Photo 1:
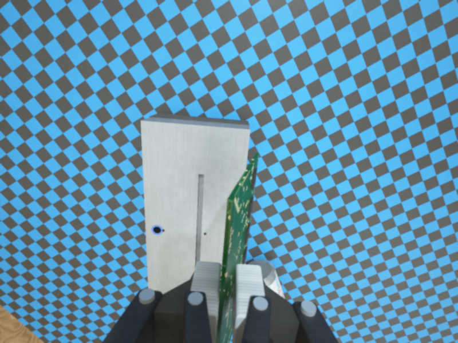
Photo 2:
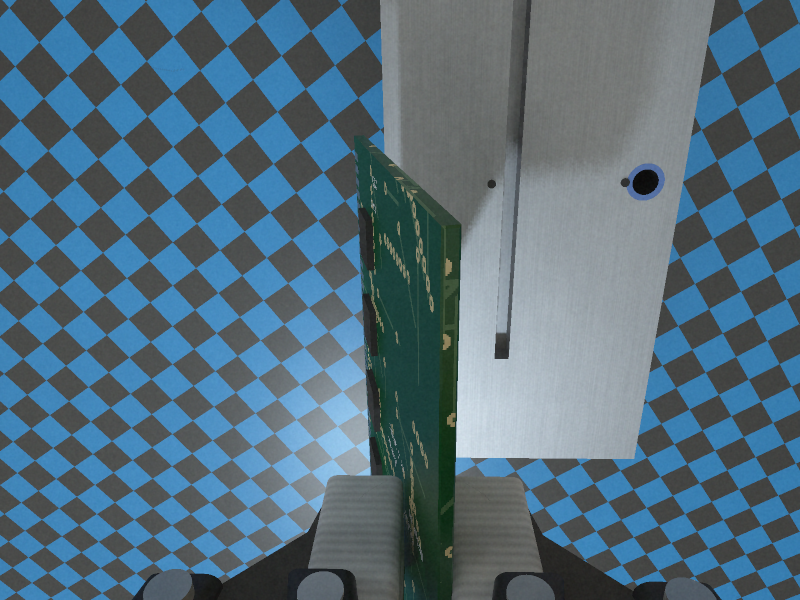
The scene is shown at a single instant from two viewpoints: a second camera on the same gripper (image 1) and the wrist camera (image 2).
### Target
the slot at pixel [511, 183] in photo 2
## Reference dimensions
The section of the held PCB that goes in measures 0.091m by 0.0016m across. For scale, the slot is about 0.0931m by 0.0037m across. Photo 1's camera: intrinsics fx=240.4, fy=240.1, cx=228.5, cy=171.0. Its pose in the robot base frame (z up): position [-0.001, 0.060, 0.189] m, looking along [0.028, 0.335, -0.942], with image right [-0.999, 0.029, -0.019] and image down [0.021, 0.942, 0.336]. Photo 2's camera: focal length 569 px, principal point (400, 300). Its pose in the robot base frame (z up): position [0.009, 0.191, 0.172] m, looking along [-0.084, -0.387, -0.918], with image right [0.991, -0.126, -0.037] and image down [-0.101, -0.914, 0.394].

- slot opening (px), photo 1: (198, 233)
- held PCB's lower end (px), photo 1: (247, 233)
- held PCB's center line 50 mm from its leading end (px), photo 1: (222, 311)
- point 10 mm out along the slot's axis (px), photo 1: (196, 241)
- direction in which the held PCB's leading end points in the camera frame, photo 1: [0.25, -0.31, 0.92]
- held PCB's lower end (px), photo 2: (370, 379)
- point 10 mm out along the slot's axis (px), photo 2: (518, 193)
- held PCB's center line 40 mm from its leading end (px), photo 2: (415, 538)
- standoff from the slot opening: 39.4 mm
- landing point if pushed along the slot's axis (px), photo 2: (383, 299)
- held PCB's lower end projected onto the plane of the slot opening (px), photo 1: (244, 201)
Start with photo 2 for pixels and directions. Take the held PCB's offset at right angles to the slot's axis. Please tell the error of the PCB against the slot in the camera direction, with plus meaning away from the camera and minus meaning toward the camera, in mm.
+25.3 mm
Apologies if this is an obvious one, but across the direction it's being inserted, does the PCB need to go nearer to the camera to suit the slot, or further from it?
nearer
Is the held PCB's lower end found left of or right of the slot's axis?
left
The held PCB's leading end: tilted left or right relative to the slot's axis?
left
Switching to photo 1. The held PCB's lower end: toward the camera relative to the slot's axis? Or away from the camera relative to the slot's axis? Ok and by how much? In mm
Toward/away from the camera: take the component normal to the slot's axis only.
toward, 29.7 mm
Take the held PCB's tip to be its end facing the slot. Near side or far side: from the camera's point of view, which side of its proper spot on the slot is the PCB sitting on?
Near side
